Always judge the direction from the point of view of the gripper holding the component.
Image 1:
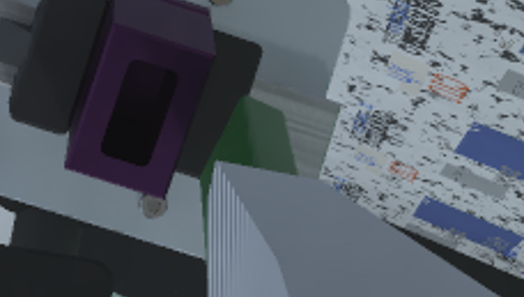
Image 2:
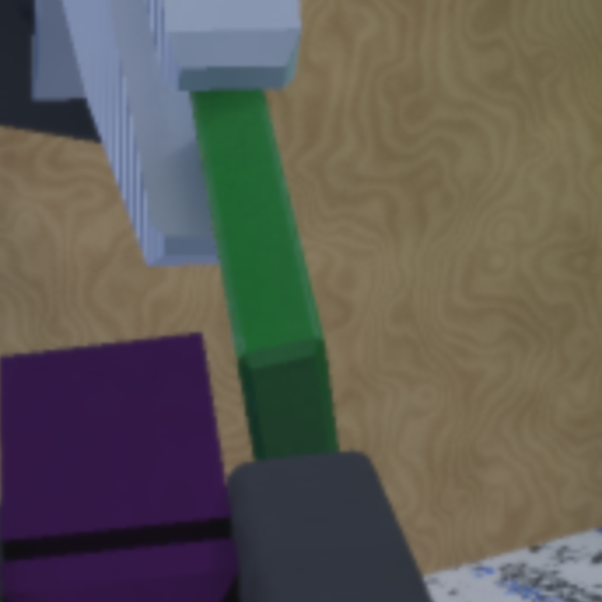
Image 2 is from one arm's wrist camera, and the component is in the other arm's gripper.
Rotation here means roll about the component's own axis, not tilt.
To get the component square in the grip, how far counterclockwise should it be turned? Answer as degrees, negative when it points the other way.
+14
